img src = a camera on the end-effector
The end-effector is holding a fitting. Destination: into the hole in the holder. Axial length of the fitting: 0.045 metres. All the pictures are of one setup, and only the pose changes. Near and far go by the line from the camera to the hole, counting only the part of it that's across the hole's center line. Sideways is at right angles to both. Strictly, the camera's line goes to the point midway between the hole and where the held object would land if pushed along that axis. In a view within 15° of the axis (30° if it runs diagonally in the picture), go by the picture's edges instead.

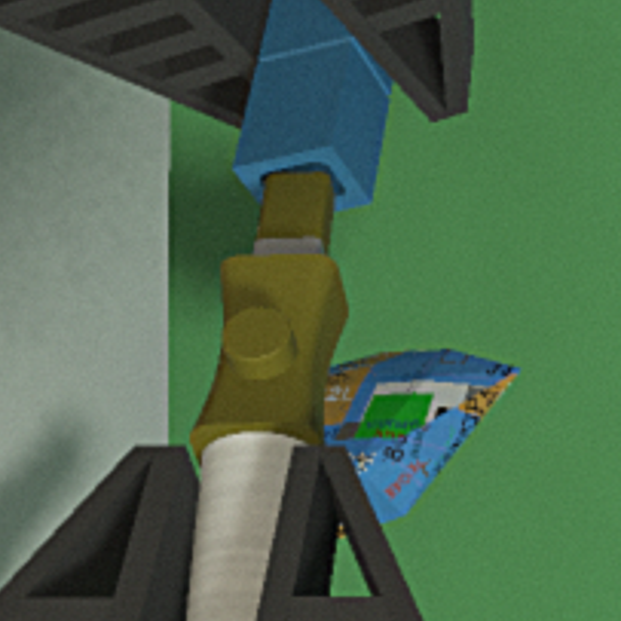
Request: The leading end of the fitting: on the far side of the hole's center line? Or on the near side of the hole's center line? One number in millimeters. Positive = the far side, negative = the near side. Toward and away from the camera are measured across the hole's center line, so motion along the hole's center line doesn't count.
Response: 0
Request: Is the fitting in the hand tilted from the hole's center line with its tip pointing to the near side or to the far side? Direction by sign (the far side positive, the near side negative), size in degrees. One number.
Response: 2
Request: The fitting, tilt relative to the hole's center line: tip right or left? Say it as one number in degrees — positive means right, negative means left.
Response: -2
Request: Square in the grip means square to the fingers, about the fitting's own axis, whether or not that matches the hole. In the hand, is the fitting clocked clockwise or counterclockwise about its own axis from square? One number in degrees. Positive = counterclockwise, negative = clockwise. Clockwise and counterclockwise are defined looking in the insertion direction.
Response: 0
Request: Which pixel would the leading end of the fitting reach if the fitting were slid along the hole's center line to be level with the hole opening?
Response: (301, 184)
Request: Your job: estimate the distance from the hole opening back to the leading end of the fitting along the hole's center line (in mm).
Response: 0

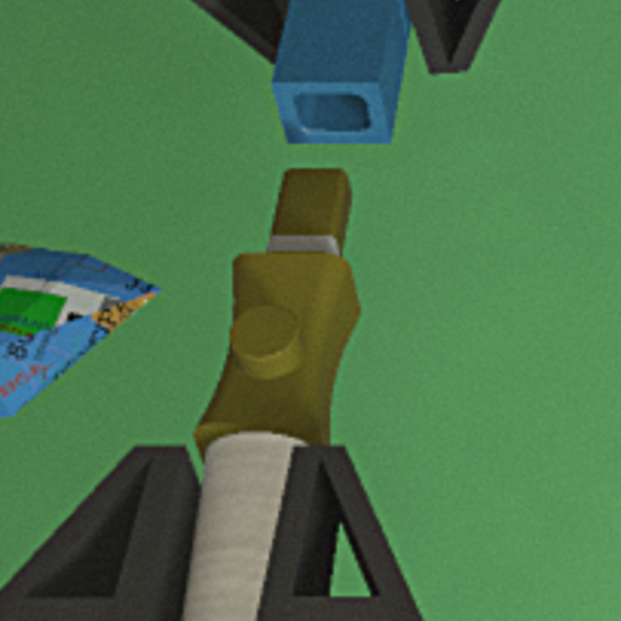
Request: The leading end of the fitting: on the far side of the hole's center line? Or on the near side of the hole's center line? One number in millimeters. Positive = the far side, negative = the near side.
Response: 0
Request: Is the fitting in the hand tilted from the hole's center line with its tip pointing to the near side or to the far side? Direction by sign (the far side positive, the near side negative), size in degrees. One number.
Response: 0
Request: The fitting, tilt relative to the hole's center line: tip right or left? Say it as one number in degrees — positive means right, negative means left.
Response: 0
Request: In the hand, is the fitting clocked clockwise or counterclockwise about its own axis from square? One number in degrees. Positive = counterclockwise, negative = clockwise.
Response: 0
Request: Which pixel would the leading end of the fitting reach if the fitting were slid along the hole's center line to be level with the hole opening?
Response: (332, 115)
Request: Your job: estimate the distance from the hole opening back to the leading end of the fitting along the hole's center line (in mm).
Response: 8

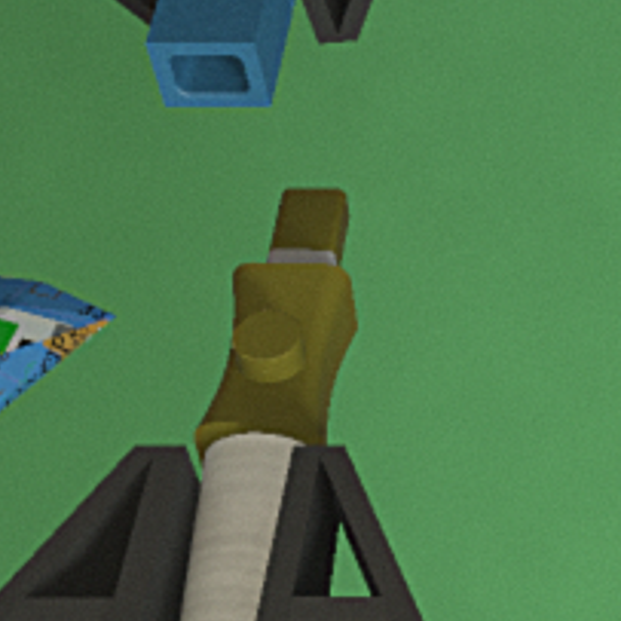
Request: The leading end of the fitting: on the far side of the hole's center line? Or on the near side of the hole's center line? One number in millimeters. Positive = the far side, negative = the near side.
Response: 3
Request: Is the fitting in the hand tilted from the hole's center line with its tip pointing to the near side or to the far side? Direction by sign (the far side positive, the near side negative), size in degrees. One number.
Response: 3
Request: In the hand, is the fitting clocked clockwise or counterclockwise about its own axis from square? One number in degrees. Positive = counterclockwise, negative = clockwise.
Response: -2
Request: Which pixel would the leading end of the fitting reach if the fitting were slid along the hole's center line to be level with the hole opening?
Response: (331, 128)
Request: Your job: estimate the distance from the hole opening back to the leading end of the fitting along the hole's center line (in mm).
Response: 9

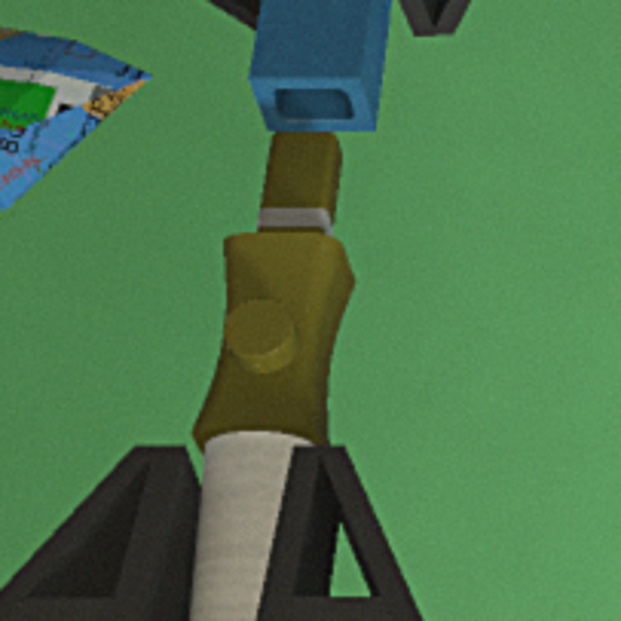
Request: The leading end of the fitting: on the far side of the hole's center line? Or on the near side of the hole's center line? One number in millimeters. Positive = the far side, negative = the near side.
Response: 0
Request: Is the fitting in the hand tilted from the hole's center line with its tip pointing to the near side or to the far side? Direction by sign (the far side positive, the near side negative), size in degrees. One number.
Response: 0
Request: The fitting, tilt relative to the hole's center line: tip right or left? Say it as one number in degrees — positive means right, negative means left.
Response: 0
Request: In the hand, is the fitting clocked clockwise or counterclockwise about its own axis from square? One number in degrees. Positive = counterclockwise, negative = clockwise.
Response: 0
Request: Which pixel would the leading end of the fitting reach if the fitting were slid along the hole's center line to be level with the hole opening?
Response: (313, 105)
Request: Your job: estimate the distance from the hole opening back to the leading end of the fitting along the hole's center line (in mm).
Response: 4

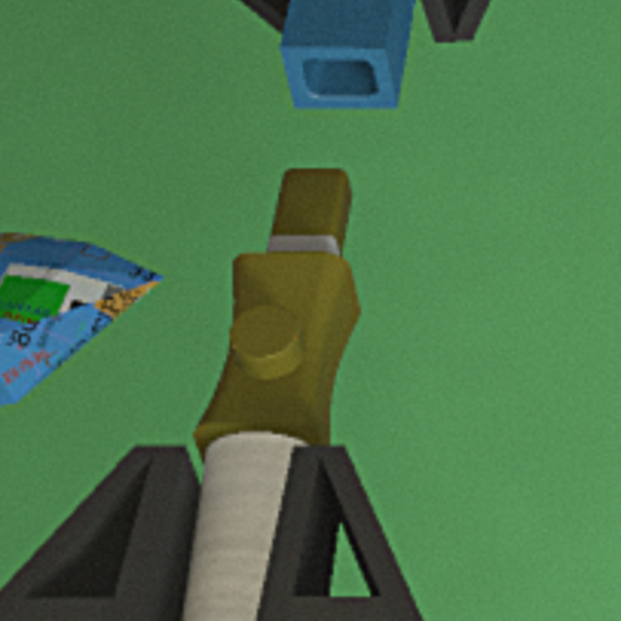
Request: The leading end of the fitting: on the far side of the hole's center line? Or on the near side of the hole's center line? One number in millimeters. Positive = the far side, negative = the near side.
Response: 0
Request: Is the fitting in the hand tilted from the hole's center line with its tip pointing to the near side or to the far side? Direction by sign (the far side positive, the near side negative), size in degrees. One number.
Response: 0
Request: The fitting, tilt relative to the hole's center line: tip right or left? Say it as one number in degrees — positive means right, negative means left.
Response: 0
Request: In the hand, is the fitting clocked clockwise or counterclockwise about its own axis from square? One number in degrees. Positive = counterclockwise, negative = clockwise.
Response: 0
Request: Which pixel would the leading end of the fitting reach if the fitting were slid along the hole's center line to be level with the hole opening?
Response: (339, 79)
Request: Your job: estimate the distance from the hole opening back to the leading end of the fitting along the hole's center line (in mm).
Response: 12

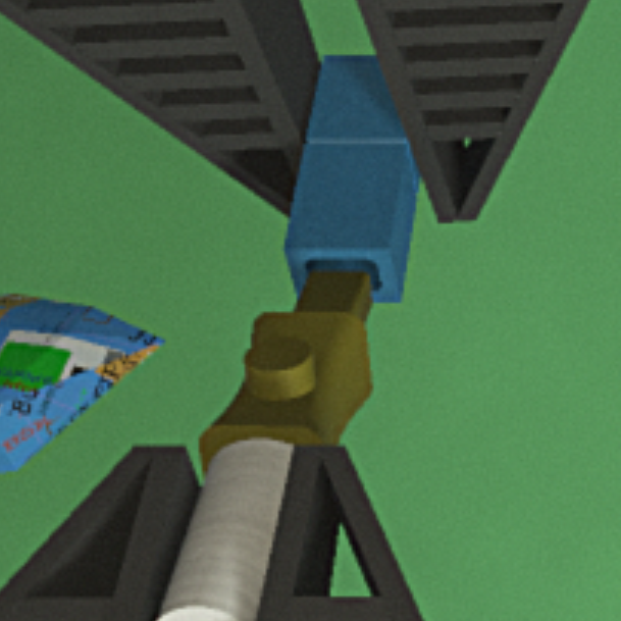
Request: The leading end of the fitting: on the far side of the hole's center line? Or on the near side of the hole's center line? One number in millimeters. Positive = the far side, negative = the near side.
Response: 0
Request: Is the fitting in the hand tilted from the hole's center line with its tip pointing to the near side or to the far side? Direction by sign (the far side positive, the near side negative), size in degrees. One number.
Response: 19
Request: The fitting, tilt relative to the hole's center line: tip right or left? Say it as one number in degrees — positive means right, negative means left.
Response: 6
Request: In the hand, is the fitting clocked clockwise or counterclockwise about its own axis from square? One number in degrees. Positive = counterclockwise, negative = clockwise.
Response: 0
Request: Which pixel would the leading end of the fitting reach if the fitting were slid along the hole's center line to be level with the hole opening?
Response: (343, 275)
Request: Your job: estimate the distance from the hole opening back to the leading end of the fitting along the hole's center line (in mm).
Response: 1

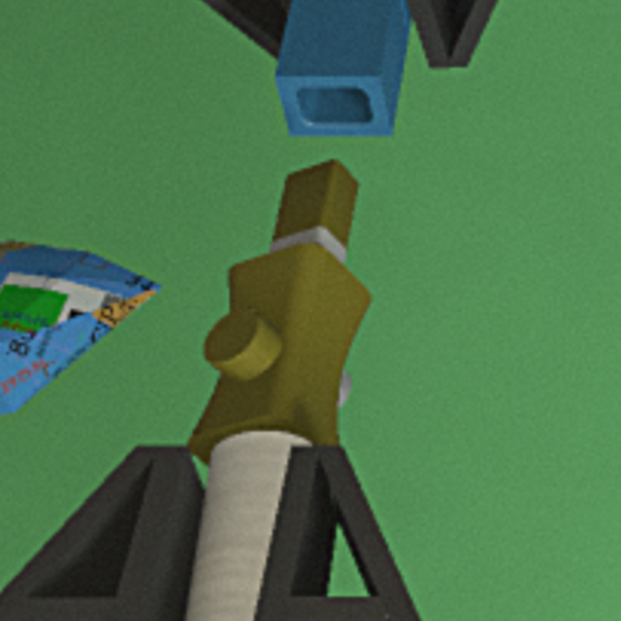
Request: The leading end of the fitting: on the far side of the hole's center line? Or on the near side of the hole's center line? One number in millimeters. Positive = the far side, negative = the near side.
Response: -2
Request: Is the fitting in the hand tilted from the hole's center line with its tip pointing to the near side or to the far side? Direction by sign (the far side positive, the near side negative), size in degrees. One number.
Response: -1
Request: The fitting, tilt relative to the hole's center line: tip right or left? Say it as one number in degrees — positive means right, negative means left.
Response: 0
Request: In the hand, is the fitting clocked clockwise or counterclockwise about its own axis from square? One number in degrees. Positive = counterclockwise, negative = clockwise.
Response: 25
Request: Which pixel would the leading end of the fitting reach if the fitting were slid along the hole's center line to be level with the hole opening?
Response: (340, 89)
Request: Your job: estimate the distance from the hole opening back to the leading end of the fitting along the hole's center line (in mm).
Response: 10

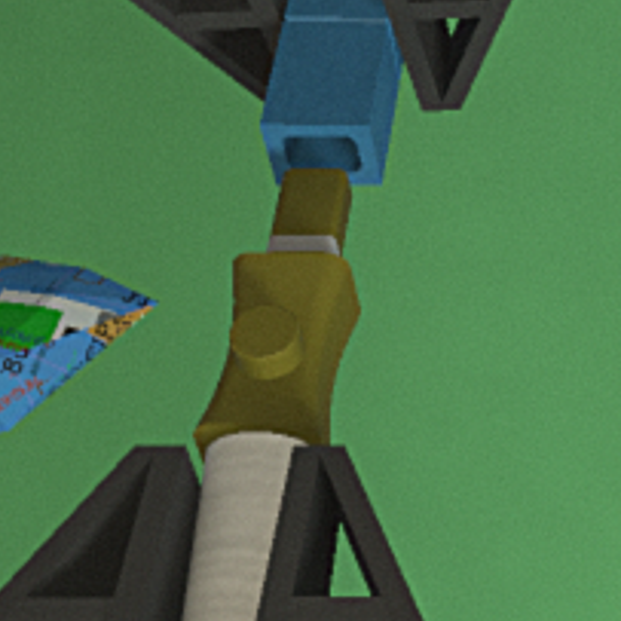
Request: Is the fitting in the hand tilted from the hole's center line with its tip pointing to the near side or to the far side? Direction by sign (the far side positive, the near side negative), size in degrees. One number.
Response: 0
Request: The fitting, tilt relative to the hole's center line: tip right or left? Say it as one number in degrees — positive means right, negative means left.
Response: 0
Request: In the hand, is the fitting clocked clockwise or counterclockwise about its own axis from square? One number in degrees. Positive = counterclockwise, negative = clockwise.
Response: 0
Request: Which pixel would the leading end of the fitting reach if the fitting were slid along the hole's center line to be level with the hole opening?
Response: (324, 155)
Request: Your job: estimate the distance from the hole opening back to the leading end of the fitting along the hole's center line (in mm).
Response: 3
